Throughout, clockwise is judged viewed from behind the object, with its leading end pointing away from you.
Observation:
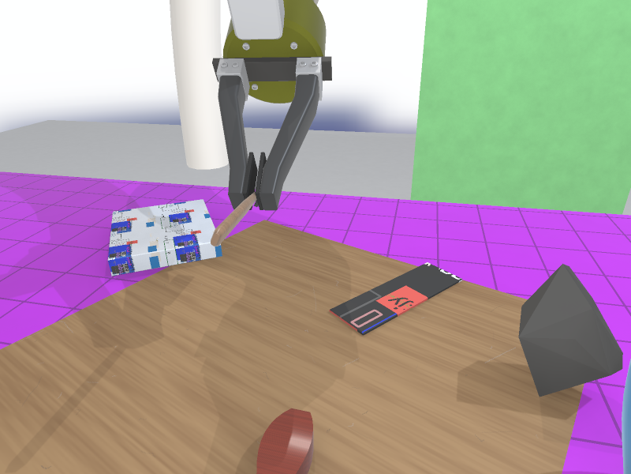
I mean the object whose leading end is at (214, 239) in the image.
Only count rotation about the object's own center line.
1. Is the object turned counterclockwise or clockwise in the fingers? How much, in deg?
Counterclockwise, 25.1°

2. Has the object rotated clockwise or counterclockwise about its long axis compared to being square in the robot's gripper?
Counterclockwise
